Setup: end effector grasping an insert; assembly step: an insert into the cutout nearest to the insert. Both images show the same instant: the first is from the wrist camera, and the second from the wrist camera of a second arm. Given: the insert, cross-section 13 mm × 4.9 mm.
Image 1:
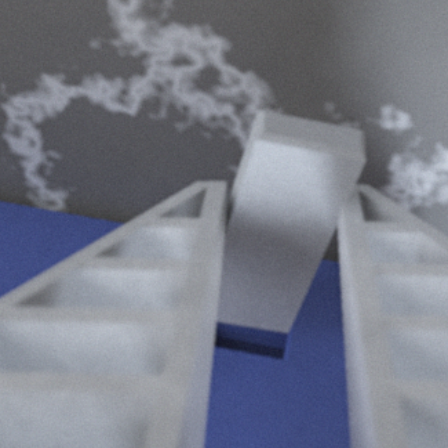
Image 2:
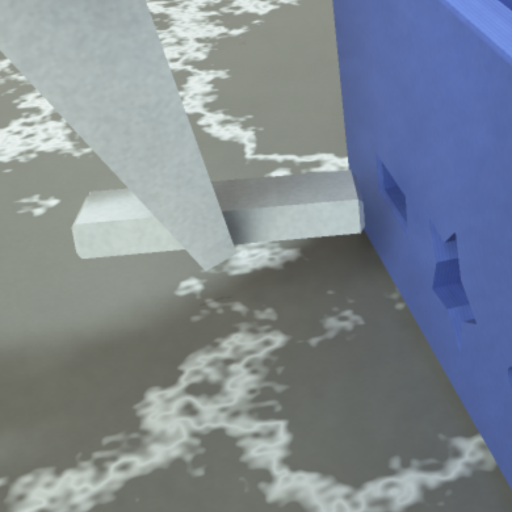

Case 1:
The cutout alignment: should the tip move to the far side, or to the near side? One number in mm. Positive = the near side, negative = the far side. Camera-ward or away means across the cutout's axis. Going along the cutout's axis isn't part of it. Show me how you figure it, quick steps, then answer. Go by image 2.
Image 2: tip at [360, 199], cutout at [391, 193]
Image 1: tip at [243, 313], cutout at [241, 333]
Let g be the gap along the axis, d the offset away from image 2's camera, and s the offset downward in image 2
s ≈ 0.0 mm
In image 2 it looks 4.5 mm out along the axis: 0.97 g + 0.22 d = 4.5
In image 1 it looks 0.0 mm across the axis (right is positive): 0.93 d - 0.37 s = 0.0
Solving: g = 4.6 mm, d = 0.0 mm
=> 0.0
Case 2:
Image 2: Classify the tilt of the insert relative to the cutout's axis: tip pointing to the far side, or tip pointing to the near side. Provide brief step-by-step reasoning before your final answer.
If it were straight, the insert would be seen about 79° from end-on
It's seen about 87° from end-on
Its back end leans 87 - 79 = 8° to the far side, so its tip points to the near side
=> Near side
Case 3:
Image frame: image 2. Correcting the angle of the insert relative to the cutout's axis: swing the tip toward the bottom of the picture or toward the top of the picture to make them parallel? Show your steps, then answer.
Tip at [360, 199]
30 mm back along its center line: [141, 219]
If it were straight, that would be at [142, 242]
The difference has a component of 23.2 px toward the top of the picture
At about 7.43 px/mm, that's 23.2 / 7.43 = 3.1 mm
Its back end leans asin(3.1 / 30) = 6° that way, so its tip points toward the bottom of the picture
=> Up
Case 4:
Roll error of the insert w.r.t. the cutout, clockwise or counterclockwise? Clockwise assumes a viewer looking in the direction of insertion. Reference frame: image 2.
Counterclockwise
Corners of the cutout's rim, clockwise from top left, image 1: [200, 310], [289, 327], [283, 356], [192, 339]
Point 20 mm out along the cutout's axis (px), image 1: [249, 241]
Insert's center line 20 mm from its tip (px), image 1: [276, 226]
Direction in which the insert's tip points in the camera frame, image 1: [-0.24, 0.68, 0.69]
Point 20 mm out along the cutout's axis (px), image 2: [251, 221]
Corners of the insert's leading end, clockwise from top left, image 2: [356, 175], [363, 201], [364, 226], [357, 198]
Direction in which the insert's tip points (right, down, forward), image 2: [0.98, -0.10, 0.16]
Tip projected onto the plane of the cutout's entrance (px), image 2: [391, 193]
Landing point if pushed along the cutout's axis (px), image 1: [241, 333]
